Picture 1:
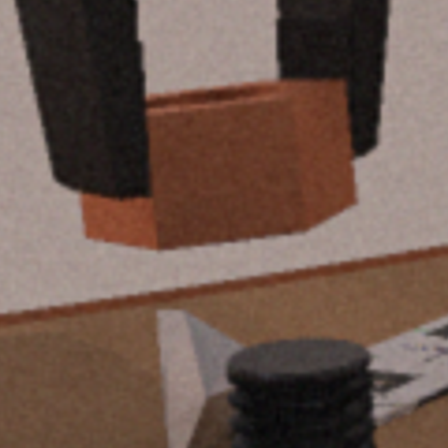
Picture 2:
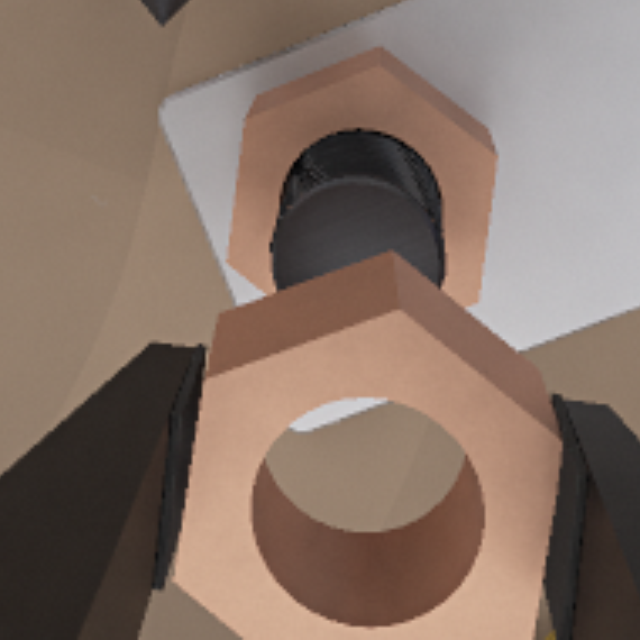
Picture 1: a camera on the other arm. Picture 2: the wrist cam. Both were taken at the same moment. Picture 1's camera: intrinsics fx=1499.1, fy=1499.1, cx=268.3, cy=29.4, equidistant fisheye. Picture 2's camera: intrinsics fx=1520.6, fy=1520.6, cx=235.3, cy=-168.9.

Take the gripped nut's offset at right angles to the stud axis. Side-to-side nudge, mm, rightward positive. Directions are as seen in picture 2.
-2 mm
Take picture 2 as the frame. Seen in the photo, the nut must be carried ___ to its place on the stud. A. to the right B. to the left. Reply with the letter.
B
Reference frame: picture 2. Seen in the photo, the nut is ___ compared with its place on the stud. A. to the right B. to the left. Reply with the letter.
A
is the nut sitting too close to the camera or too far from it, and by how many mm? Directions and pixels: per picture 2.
too far from the camera, 14 mm
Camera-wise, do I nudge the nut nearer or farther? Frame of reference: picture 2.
nearer
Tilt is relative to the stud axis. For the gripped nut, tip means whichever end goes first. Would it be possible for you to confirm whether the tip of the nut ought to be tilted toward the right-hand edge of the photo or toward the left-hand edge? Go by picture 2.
It ought to be tilted toward the right-hand edge.
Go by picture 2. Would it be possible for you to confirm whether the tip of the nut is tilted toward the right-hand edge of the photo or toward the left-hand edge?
It is tilted toward the left-hand edge.
